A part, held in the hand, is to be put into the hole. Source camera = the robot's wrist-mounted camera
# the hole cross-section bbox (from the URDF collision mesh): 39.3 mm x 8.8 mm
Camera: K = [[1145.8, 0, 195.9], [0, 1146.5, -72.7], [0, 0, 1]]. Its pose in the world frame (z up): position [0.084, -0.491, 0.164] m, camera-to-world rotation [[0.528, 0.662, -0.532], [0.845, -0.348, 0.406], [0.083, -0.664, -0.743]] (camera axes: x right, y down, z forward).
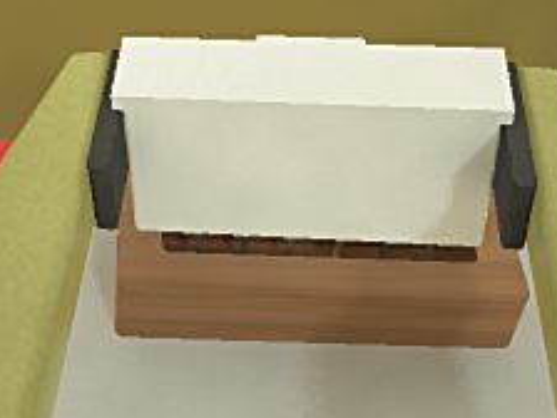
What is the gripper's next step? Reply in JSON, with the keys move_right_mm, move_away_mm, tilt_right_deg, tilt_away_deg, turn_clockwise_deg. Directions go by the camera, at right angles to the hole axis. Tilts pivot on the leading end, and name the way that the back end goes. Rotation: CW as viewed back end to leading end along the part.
{"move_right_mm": 1.8, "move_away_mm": 6.9, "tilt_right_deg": 7, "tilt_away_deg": 2, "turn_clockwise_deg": -7}
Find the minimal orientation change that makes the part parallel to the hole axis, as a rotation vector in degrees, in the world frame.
[-6, 4, -1]
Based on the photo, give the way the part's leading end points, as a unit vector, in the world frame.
[0.23, 0.00, -0.97]
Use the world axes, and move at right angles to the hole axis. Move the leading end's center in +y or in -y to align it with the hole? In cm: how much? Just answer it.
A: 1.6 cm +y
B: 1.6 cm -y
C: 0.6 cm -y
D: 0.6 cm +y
D
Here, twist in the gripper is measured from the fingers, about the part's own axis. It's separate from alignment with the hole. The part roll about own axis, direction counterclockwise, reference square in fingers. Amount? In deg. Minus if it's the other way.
0
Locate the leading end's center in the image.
[306, 209]
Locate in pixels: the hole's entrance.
[318, 228]
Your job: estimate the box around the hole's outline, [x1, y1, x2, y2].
[162, 195, 479, 263]
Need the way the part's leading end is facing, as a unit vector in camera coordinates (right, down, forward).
[0.04, 0.80, 0.60]
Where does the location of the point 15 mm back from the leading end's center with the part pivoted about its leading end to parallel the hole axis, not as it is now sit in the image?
[326, 118]
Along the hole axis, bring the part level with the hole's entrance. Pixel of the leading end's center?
[294, 268]
